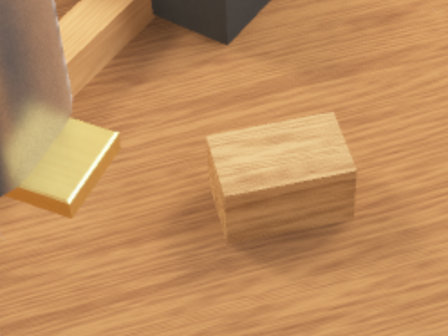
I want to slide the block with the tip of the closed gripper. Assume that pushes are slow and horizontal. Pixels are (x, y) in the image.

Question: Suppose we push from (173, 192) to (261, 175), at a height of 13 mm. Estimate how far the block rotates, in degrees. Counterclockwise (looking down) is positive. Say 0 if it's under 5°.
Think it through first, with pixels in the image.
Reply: In the image, it goes mostly right.
The center of mass is at (280, 177). Projected to the push's height, it's at (280, 182).
The push's line passes above the center of mass.
Pushing right, above the center of mass, turns it clockwise.
Answer: -23
